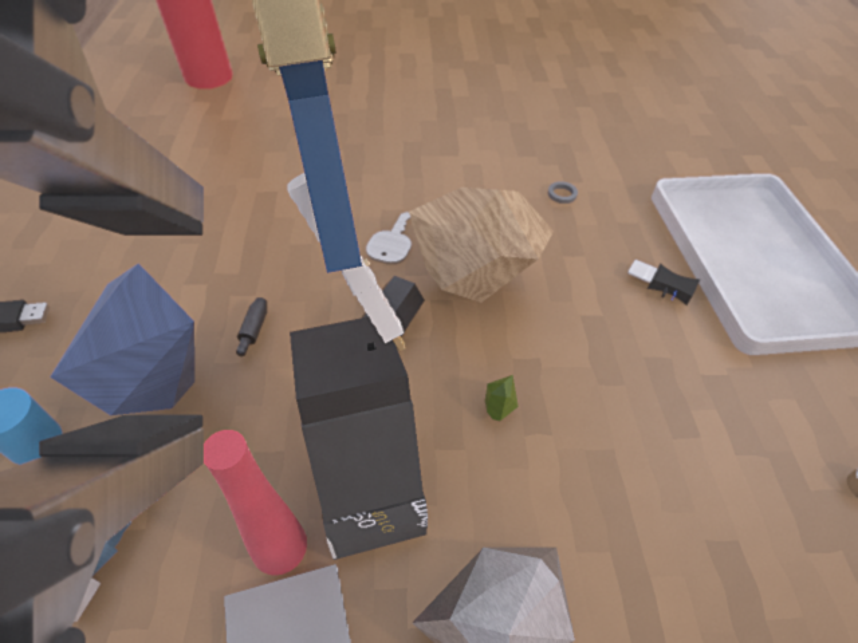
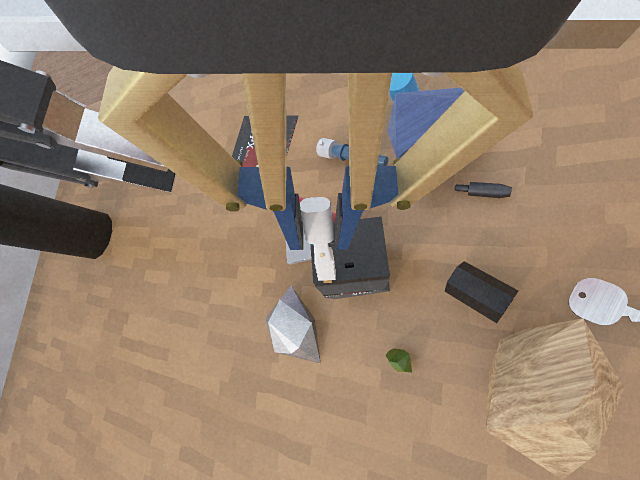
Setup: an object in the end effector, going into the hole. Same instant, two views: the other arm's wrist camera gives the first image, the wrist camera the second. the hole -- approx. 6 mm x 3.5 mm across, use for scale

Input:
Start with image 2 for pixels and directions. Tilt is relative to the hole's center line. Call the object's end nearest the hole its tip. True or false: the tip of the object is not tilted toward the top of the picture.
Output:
True

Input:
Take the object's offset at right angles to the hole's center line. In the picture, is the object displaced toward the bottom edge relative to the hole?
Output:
Yes

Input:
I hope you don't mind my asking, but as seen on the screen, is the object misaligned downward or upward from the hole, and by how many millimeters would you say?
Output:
Downward, 11 mm

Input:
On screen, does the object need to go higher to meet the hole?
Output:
Yes

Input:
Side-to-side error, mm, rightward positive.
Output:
-14 mm
